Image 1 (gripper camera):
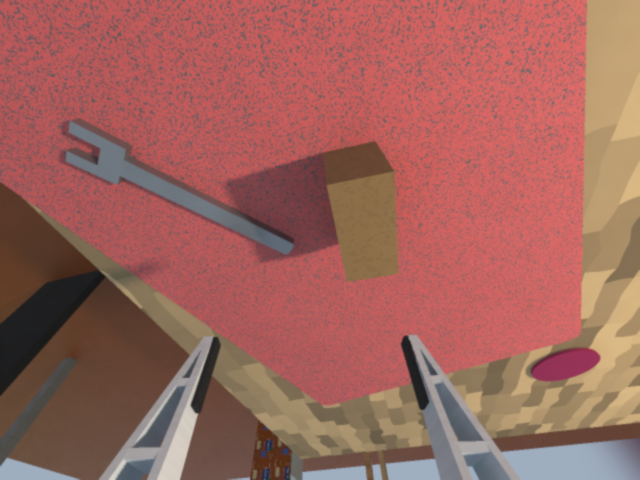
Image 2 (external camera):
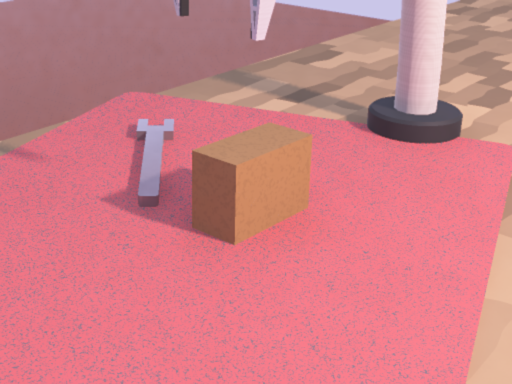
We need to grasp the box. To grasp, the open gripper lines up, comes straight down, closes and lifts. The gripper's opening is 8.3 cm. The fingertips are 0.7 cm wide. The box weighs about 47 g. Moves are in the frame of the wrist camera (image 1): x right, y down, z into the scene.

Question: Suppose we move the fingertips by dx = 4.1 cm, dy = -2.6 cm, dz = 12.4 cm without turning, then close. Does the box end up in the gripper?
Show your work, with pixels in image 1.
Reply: Open fingertips: (315, 260) and (404, 260)
Their height above the table: 1.7 cm
Way in: clear.
Between the pads: nothing. They close 1.0 cm to the side of it.
Answer: No.

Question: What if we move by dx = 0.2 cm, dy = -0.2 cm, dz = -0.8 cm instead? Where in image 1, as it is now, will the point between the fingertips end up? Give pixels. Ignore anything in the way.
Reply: (317, 341)

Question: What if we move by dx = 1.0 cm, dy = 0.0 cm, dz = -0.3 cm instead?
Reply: (333, 342)

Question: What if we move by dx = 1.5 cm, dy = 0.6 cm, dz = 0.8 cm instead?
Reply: (343, 346)

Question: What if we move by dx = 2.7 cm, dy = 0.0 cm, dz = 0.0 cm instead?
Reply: (371, 339)
